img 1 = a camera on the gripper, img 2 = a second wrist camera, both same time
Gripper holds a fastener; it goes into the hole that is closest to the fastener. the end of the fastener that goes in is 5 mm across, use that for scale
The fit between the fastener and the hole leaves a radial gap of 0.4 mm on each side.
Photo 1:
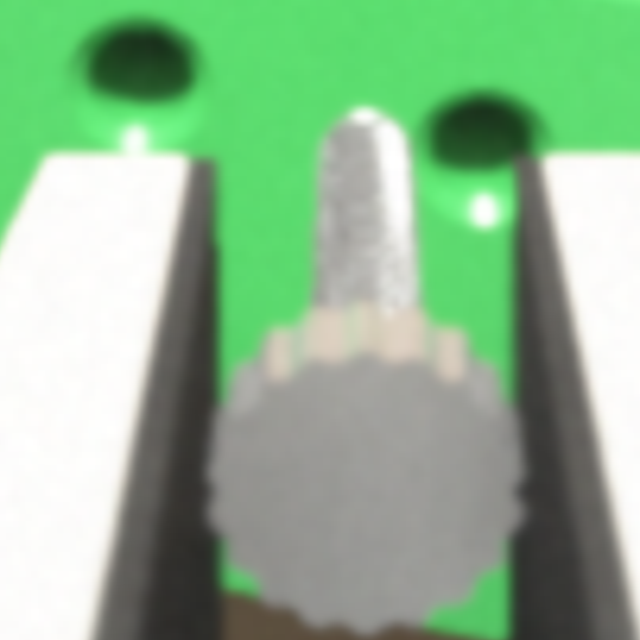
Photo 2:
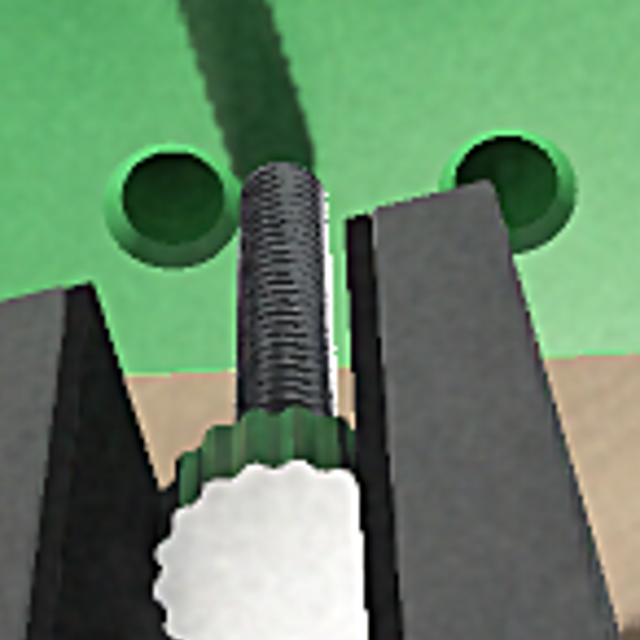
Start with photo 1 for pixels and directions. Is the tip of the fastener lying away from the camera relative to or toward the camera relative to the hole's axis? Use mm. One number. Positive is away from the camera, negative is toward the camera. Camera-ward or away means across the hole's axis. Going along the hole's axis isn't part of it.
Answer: -1

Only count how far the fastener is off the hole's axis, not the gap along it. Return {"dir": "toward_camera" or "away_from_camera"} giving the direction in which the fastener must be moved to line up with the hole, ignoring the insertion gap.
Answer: {"dir": "away_from_camera"}

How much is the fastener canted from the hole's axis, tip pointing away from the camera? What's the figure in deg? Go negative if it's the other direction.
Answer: 0

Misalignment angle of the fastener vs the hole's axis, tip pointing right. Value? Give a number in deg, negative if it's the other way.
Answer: 0

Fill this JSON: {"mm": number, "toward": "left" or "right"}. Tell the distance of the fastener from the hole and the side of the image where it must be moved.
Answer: {"mm": 6, "toward": "right"}
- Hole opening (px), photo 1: [482, 155]
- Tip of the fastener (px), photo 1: [365, 153]
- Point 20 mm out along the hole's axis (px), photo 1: [506, 338]
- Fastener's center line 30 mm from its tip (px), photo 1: [365, 464]
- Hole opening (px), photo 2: [172, 206]
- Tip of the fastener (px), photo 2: [282, 199]
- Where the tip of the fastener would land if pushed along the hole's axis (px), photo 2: [282, 189]
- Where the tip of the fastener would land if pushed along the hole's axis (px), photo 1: [365, 145]
